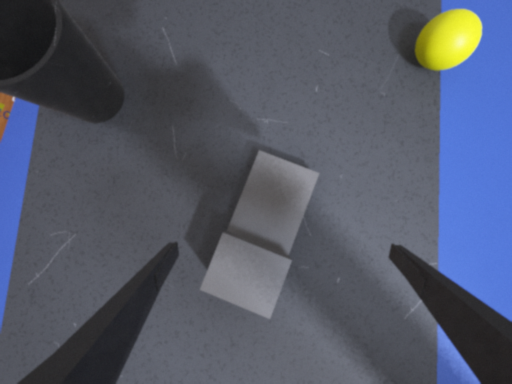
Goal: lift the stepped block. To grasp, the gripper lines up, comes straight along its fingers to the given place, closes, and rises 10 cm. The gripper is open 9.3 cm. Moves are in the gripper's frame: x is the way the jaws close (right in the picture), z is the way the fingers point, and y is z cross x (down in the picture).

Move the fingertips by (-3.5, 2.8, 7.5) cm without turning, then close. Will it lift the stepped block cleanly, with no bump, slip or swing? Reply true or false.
false

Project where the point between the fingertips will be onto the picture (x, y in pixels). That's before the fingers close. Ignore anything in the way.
(228, 225)

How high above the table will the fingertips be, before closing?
2.2 cm

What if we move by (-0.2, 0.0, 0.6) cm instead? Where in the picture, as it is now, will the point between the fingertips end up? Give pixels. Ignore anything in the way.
(277, 242)

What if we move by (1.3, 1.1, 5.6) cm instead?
(294, 216)
